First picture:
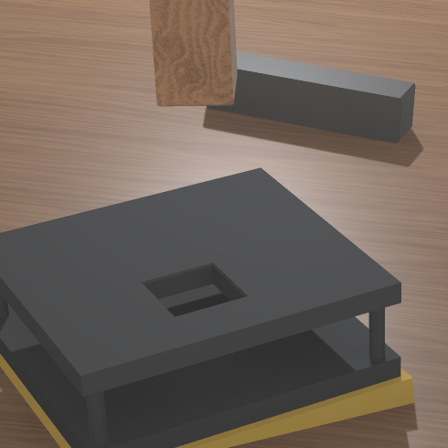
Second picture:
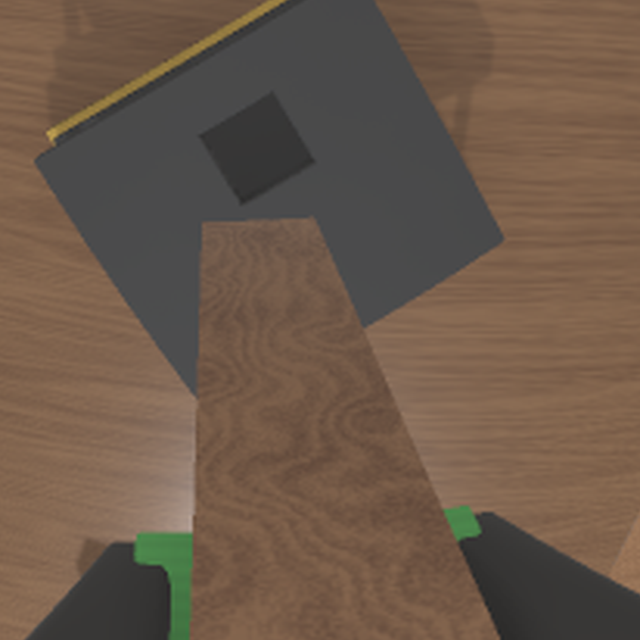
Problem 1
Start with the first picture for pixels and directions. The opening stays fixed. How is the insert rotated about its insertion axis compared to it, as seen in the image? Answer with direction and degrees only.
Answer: clockwise 29 degrees
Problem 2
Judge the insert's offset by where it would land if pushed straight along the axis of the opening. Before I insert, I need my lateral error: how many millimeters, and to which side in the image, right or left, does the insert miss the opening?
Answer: 5 mm, right
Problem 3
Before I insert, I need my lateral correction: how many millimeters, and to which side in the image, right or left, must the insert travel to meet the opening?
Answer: 5 mm, left
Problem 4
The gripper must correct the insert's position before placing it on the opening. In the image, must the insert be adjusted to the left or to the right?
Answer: To the left
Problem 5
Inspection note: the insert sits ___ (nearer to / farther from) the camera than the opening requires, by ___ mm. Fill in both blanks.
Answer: Farther from, 11 mm
